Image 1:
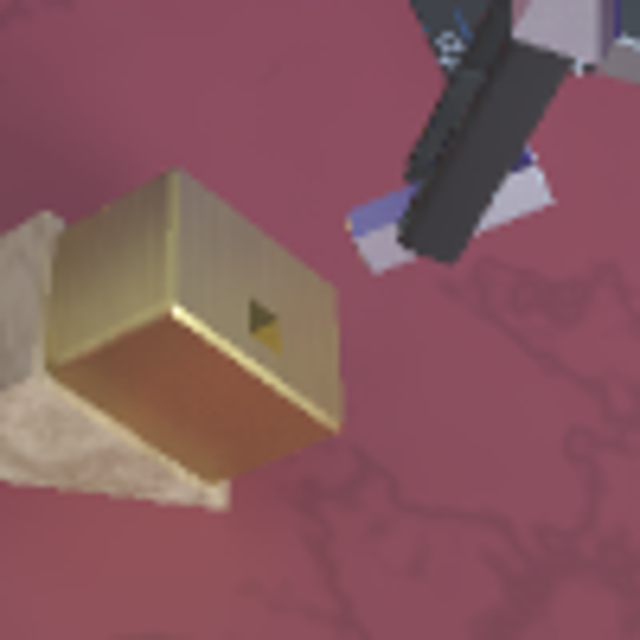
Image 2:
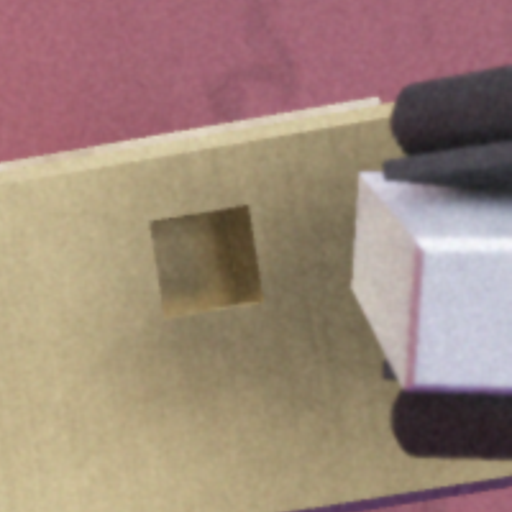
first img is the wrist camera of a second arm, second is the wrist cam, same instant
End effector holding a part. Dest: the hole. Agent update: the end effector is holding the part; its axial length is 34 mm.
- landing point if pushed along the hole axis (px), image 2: (298, 247)
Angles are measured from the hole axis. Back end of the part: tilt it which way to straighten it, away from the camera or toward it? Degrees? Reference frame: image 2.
Away from the camera, 15°
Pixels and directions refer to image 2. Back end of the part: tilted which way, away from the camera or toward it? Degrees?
Toward the camera, 15°
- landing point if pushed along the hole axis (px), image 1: (236, 305)
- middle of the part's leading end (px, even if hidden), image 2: (417, 230)
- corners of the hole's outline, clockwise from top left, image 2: (148, 221), (248, 204), (264, 302), (164, 319)
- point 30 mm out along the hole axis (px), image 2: (309, 248)
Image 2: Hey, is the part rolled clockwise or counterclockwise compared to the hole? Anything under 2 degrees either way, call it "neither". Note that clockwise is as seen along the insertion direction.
clockwise
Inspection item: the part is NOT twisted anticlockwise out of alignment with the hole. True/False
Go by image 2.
True
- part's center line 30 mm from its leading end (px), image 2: (482, 304)
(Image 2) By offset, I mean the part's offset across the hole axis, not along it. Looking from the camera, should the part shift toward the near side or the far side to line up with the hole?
Near side
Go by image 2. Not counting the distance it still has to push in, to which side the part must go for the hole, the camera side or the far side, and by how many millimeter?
To the camera side, 8.4 mm.
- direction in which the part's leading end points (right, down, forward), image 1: [-0.85, 0.41, 0.33]
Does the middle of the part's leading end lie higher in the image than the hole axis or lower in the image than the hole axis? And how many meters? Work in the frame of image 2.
higher, 0.0002 m
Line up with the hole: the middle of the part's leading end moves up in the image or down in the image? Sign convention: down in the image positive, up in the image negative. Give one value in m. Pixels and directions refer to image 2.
0.0002
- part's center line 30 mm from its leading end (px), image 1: (516, 179)
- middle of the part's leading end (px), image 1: (358, 243)
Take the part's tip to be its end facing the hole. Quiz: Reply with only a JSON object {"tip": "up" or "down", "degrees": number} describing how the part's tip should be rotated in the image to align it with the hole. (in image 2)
{"tip": "down", "degrees": 9}
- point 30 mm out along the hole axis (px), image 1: (392, 264)
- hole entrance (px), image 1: (264, 326)
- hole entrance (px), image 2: (206, 262)
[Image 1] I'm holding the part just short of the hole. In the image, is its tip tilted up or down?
Up
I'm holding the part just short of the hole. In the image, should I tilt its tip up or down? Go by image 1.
Down
